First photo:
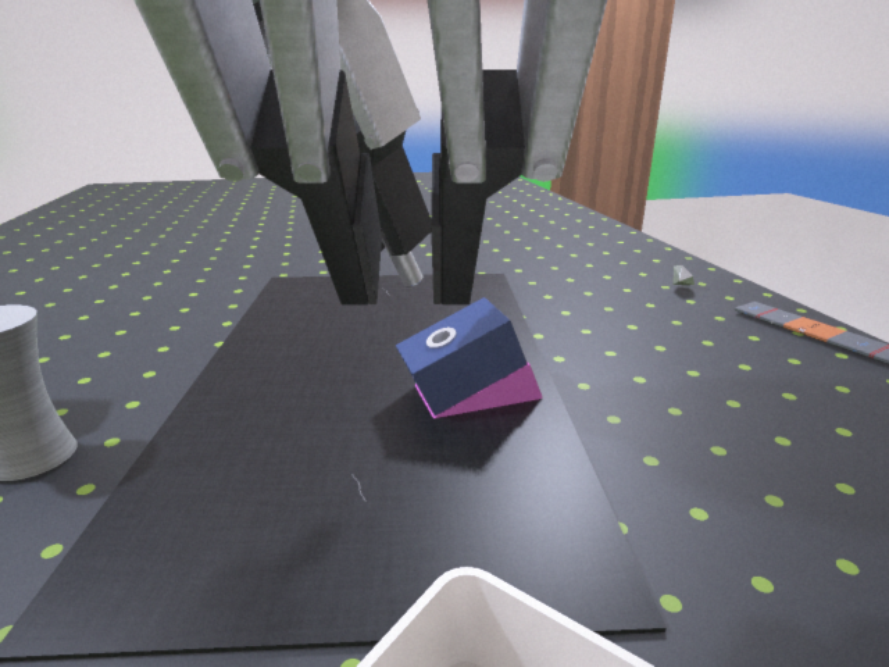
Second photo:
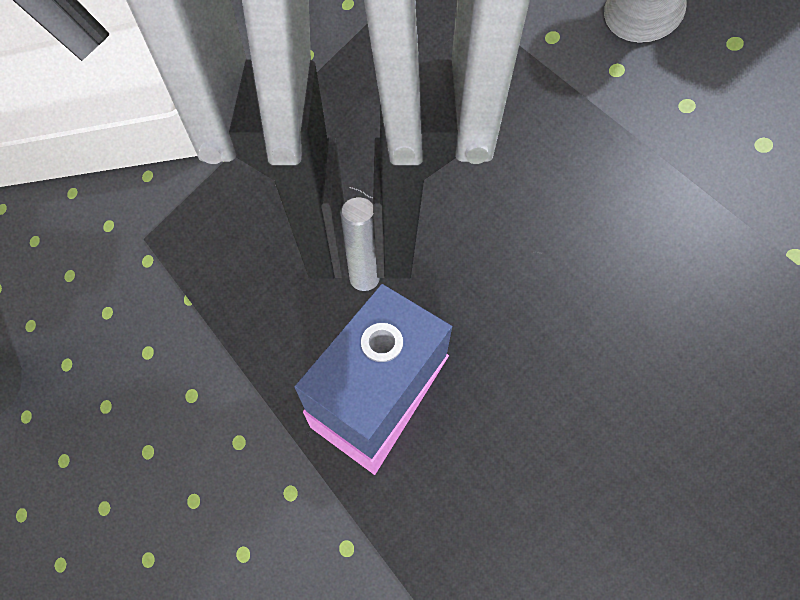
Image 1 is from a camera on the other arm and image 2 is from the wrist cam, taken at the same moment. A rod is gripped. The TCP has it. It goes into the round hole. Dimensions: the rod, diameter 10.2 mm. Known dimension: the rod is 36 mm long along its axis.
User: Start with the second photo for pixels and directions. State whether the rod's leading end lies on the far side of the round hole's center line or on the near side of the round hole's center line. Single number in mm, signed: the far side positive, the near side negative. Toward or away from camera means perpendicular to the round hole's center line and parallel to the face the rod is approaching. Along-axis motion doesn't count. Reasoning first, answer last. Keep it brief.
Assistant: The second photo: tip at [364, 278], round hole at [381, 341]
The first photo: tip at [413, 281], round hole at [440, 337]
Let g be the gap along the axis, d the offset away from the second photo's camera, and s the offset to the right in the second photo
s ≈ -4.6 mm
In the second photo it looks 21.7 mm out along the axis: 0.44 g + 0.9 d + 0.02 s = 21.7
In the first photo it looks 30.4 mm out along the axis: 0.87 g - 0.36 d + 0.34 s = 30.4
Solving: g = 38.9 mm, d = 5.2 mm
=> 5.2
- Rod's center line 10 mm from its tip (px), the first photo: [405, 264]
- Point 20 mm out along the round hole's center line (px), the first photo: [426, 306]
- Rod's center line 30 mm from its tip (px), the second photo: [359, 223]
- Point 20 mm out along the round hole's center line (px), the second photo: [380, 317]
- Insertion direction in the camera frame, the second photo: [0.00, 0.50, 0.87]
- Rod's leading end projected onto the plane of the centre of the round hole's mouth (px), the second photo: [369, 330]
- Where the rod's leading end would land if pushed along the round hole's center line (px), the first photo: [443, 343]
